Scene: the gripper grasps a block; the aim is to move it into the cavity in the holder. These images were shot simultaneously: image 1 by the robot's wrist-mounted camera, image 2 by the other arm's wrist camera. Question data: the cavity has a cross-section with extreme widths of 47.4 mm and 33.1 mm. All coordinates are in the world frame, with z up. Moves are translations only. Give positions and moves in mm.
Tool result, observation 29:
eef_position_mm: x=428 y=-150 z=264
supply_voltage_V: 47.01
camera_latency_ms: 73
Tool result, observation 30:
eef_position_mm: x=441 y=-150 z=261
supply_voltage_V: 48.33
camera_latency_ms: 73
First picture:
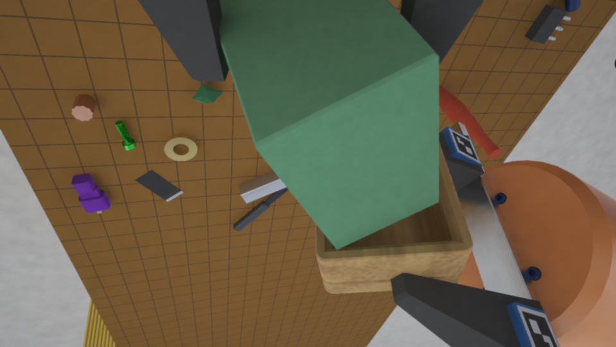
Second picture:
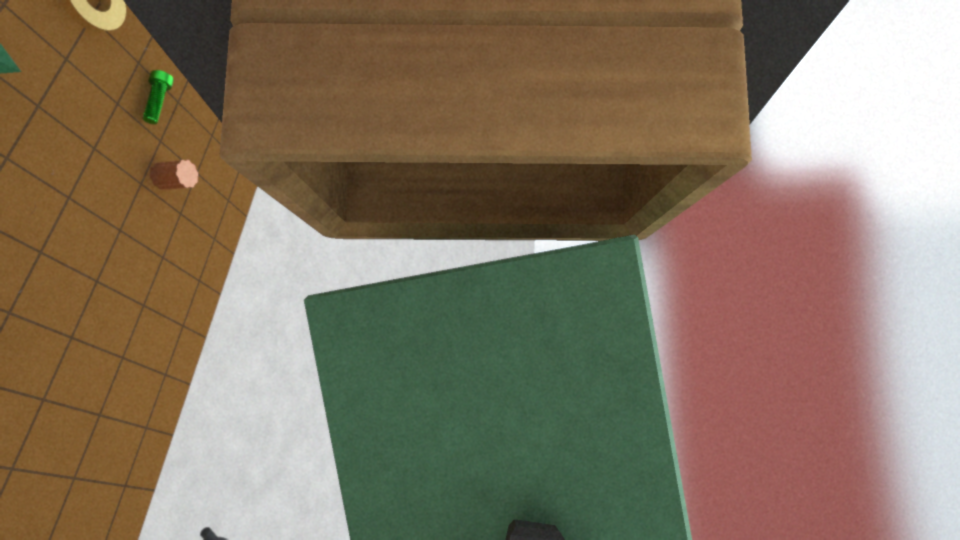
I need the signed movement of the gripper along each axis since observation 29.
x=13 y=0 z=-3
